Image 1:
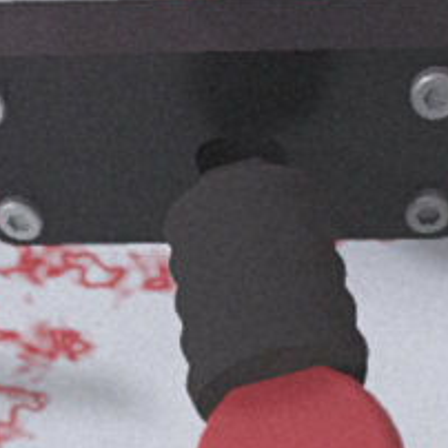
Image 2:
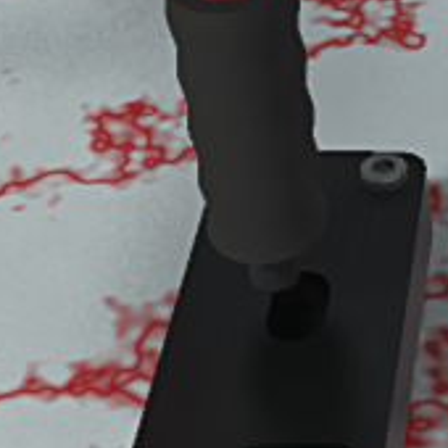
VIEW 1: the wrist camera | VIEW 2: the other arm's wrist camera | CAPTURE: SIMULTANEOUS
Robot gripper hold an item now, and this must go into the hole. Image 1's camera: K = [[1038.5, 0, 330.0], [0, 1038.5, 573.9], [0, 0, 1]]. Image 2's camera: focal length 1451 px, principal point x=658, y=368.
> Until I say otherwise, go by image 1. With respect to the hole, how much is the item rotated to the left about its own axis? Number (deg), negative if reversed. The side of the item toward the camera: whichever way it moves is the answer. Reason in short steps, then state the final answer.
Across its leading end, its midline runs from x=199, y=192 to x=276, y=170
Matched to the hole, that would run from x=198, y=186 to x=277, y=176
So it's rolled about 9° to the left
Answer: +9

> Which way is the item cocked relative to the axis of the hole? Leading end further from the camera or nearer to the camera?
further

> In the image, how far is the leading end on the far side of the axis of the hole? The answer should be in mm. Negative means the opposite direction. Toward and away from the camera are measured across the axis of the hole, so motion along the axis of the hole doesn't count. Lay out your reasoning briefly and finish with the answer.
Image 1: leading end at x=238, y=181, hole at x=241, y=161
Image 2: leading end at x=276, y=267, hole at x=298, y=305
Let g be the gap along the axis, d the offset away from image 1's camera, and s the offset to the right in image 1
s ≈ -0.3 mm
In image 1 it looks 2.4 mm out along the axis: 0.6 g + 0.8 d = 2.4
In image 2 it looks 5.0 mm out along the axis: 0.72 g - 0.3 d + 0.63 s = 5.0
Solving: g = 6.4 mm, d = -1.8 mm
Answer: -1.8

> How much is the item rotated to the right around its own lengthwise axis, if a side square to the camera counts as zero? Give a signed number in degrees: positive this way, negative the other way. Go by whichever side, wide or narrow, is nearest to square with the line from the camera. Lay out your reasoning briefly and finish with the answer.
Across its leading end, its midline runs from x=199, y=192 to x=276, y=170
Square to the camera, that would run from x=199, y=189 to x=277, y=173
So it's rolled about 4° to the left
Answer: -4

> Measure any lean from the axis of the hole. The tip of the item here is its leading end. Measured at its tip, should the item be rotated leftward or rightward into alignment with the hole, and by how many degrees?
Rightward, 10°
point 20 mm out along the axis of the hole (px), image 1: x=233, y=266
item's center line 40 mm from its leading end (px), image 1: x=286, y=414
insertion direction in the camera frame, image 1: [0.00, -0.85, 0.53]
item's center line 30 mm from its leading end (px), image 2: x=238, y=36
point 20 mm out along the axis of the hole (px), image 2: x=273, y=181
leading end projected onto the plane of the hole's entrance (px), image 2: x=284, y=305
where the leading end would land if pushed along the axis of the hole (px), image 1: x=240, y=149
